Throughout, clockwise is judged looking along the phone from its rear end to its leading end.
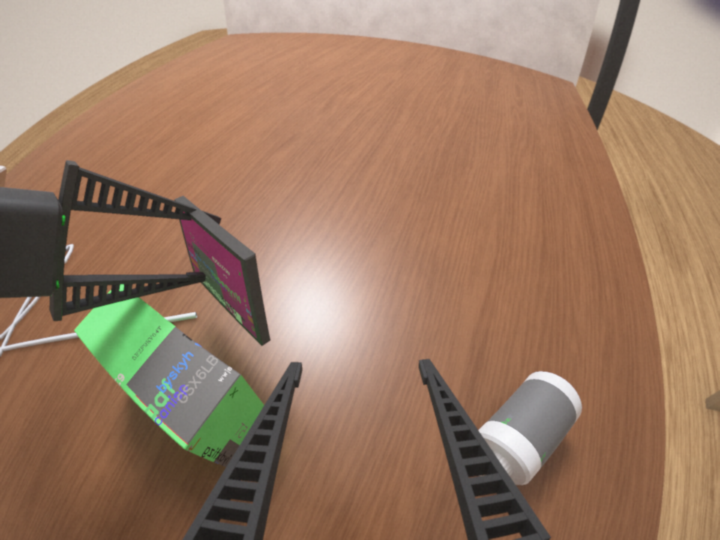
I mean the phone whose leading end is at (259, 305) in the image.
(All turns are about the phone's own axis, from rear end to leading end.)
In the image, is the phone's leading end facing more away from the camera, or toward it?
Toward
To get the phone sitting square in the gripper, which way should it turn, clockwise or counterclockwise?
Counterclockwise
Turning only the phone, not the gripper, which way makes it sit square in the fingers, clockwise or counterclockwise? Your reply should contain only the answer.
Counterclockwise
